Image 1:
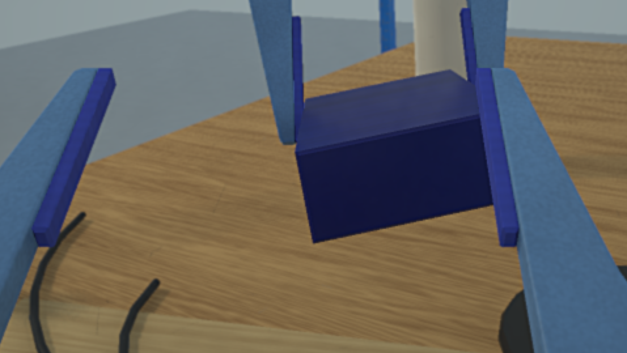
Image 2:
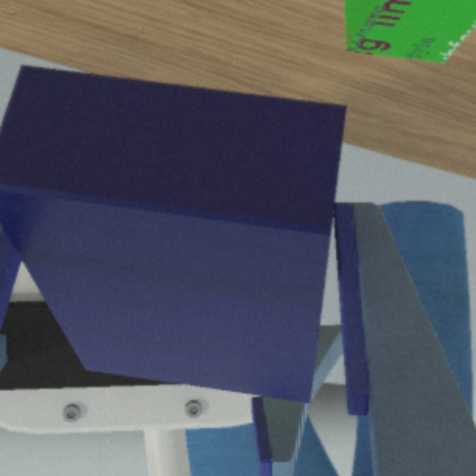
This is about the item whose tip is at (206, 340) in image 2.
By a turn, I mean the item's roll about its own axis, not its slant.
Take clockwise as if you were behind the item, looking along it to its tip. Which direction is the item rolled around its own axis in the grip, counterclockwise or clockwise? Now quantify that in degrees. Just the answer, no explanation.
clockwise, 8°
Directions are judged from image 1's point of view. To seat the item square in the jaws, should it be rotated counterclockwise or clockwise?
clockwise
